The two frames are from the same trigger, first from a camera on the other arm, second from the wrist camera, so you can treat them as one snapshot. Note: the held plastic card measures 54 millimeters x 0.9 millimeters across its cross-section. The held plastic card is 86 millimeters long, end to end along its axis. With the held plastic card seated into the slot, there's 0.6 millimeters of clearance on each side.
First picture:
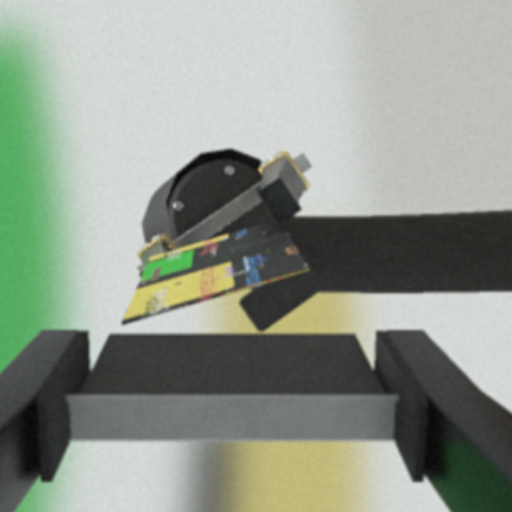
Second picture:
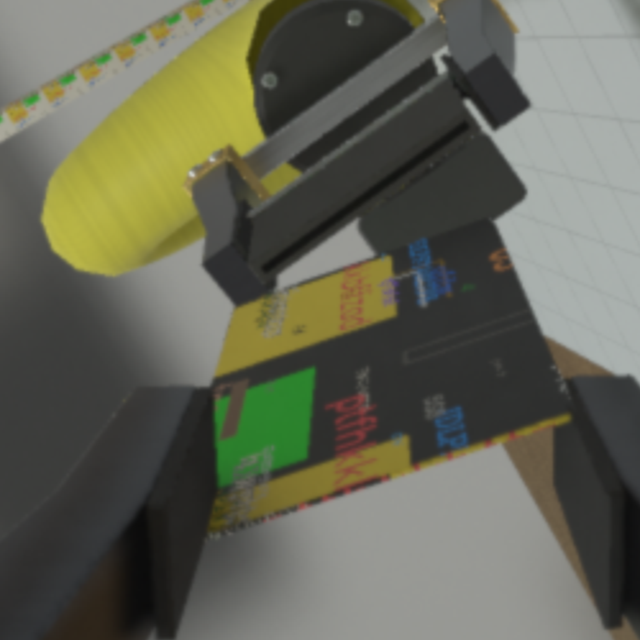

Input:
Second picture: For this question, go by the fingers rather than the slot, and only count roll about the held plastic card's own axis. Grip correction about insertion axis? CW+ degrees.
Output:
+18°
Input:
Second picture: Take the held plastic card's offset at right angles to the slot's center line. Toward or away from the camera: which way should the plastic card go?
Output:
Toward the camera
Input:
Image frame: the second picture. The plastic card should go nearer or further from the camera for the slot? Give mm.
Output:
Nearer, 6.0 mm.
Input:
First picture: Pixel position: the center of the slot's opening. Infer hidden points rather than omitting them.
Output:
(232, 344)
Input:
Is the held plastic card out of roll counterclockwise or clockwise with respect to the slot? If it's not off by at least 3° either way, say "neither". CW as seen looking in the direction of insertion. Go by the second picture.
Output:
Clockwise
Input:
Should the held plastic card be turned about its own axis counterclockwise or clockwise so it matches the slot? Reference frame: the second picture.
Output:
Counterclockwise
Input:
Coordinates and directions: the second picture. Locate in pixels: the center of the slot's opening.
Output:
(364, 197)
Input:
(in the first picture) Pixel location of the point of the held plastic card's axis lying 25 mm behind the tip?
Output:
(214, 275)
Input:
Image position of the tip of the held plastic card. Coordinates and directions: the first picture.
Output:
(214, 296)
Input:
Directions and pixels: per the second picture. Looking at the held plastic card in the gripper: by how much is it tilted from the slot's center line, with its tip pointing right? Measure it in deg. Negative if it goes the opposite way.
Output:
2
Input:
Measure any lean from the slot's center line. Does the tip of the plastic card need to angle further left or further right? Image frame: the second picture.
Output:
Further left
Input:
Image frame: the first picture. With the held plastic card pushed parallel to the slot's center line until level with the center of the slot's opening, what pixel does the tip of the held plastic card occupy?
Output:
(212, 327)
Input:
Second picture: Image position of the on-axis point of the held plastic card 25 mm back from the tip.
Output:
(364, 307)
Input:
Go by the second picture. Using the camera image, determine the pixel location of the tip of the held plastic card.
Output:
(363, 261)
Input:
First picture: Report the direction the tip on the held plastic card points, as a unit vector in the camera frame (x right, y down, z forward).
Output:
[0.03, 0.14, -0.99]
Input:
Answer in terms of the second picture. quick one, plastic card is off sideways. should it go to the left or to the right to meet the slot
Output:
to the right
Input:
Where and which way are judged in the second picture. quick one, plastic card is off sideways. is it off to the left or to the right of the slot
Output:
to the left
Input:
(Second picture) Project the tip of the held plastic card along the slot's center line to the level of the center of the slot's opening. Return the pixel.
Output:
(358, 225)
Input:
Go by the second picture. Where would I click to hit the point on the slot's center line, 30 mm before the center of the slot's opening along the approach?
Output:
(372, 241)
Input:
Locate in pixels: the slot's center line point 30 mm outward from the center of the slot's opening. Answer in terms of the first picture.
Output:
(232, 304)
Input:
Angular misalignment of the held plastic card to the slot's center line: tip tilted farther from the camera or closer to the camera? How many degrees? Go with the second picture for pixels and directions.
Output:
1° farther
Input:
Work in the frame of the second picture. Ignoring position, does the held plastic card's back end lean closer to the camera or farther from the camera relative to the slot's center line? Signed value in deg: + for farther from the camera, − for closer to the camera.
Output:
-1
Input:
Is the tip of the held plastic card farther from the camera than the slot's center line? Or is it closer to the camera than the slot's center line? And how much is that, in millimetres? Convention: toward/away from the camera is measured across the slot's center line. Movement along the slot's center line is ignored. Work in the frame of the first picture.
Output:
4.1 mm closer
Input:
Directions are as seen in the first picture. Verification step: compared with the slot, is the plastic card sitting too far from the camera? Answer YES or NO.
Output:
NO
